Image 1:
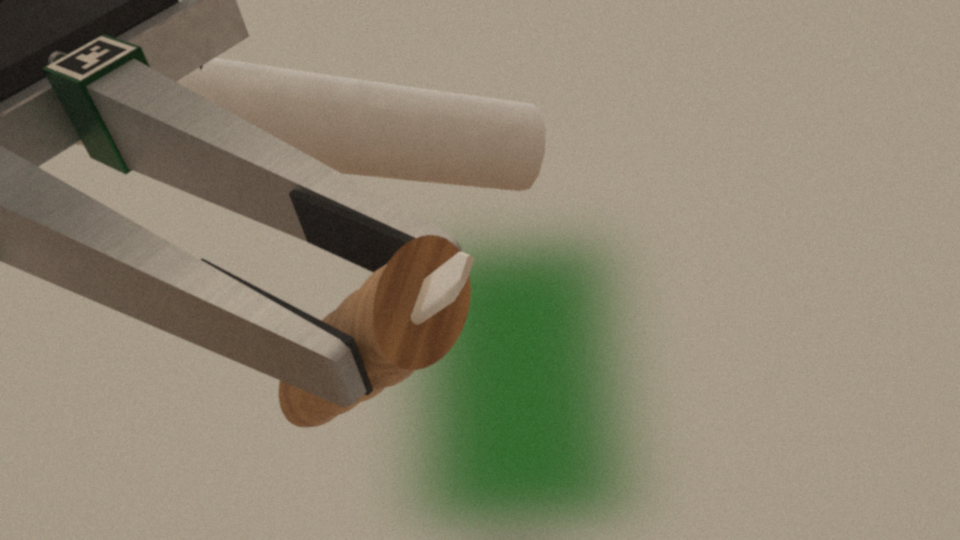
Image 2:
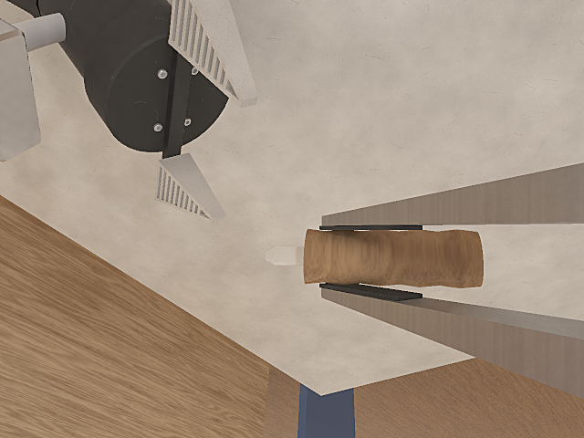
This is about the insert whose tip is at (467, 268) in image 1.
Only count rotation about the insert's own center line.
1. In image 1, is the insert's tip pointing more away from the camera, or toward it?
Toward

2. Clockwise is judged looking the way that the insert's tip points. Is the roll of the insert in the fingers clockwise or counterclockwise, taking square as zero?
Clockwise

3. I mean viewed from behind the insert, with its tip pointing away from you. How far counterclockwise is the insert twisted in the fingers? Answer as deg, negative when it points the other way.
-25

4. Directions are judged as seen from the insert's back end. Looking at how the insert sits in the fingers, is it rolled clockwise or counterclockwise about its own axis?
Clockwise
